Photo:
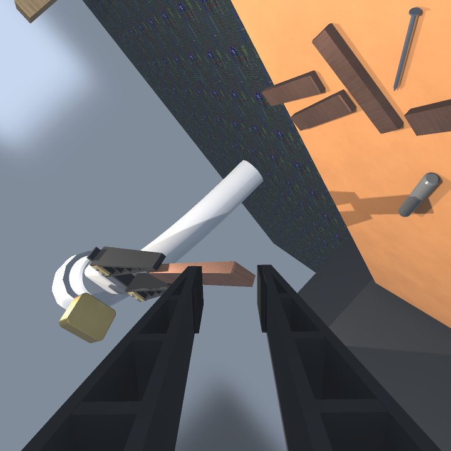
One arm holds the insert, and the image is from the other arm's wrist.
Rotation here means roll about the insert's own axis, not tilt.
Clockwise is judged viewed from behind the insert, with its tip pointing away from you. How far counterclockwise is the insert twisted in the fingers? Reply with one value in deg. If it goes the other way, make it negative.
-11
